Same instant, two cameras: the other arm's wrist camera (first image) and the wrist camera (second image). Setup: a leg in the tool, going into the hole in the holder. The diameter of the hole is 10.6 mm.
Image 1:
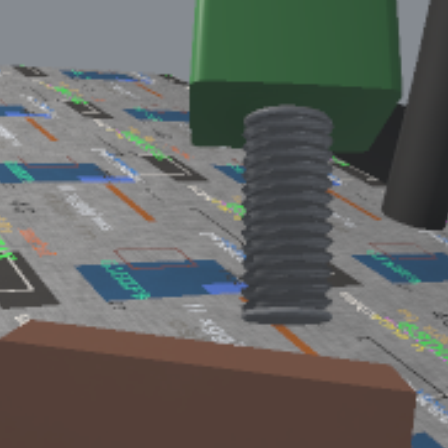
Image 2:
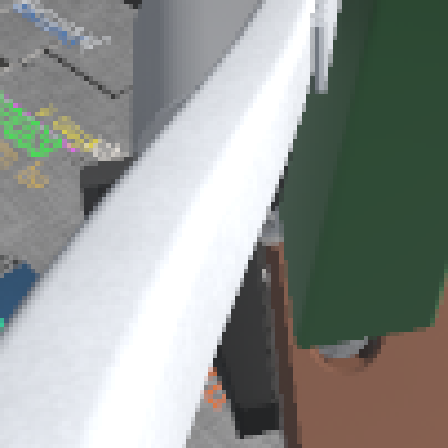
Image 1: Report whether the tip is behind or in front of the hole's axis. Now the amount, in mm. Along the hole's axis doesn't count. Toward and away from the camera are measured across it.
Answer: 1.1 mm behind

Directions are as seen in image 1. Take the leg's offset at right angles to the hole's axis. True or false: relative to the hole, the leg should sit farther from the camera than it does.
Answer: False

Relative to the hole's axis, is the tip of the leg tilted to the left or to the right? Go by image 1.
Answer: right

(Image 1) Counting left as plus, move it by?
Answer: 1.1 mm

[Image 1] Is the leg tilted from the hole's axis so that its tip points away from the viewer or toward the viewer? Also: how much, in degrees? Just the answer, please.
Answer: 1° toward

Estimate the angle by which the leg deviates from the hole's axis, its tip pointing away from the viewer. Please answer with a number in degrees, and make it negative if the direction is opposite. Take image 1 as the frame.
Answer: -1

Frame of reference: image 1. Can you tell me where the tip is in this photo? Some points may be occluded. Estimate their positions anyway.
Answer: (286, 320)

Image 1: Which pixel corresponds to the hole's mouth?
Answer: (271, 358)

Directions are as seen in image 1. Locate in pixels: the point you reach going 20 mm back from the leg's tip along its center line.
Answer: (287, 137)

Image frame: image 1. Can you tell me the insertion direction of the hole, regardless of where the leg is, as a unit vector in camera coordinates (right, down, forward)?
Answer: [-0.12, 0.99, -0.05]

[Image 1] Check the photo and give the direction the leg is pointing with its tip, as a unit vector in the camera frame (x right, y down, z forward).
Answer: [-0.01, 1.00, -0.06]

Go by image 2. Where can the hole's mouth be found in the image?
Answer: (346, 330)

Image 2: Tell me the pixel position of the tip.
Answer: (339, 326)

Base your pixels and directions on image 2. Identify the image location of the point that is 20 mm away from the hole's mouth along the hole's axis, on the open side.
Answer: (346, 271)

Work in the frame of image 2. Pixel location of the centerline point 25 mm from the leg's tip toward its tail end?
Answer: (357, 251)

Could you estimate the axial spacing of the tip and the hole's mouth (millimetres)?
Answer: 4.3

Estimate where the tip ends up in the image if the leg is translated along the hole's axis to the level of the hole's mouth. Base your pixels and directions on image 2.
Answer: (339, 338)

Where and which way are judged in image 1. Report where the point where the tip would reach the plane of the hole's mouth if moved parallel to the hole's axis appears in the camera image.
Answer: (281, 360)

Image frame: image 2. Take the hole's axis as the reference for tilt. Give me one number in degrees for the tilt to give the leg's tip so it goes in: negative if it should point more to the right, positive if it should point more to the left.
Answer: -7°
